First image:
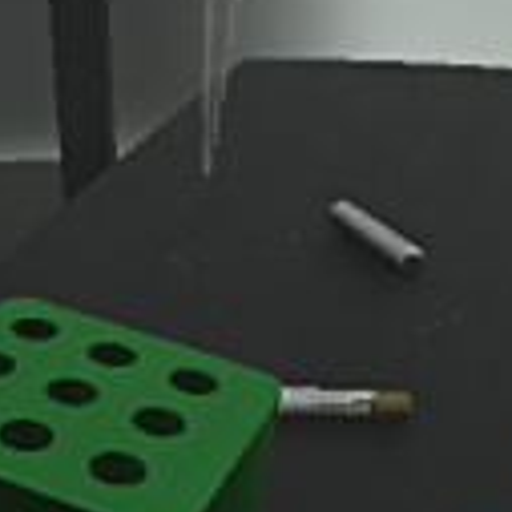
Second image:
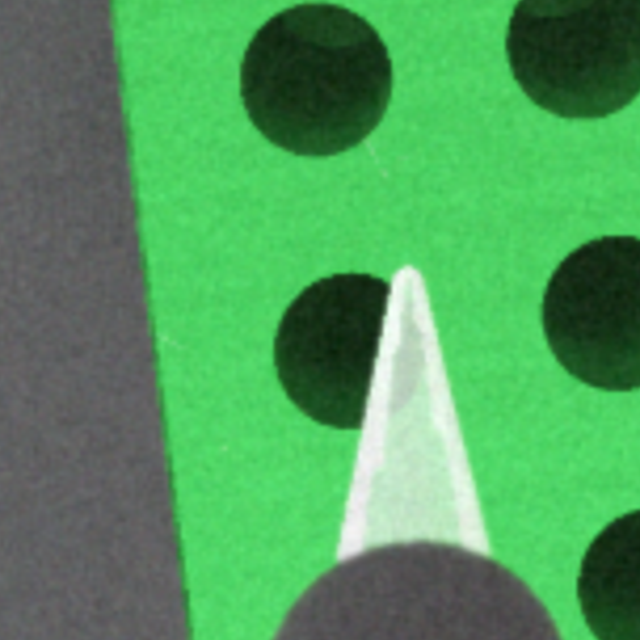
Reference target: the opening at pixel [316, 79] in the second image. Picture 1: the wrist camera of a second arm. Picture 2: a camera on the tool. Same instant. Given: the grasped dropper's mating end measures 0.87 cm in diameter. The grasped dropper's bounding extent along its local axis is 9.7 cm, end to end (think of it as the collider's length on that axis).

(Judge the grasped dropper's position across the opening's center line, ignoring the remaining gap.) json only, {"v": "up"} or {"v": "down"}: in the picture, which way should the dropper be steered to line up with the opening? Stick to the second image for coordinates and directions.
{"v": "up"}

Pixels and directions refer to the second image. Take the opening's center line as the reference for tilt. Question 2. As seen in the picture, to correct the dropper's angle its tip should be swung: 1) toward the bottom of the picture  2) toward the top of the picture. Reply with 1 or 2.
1

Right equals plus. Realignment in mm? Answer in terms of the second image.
-7.1 mm

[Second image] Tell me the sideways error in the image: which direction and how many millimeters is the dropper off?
Right, 7.1 mm
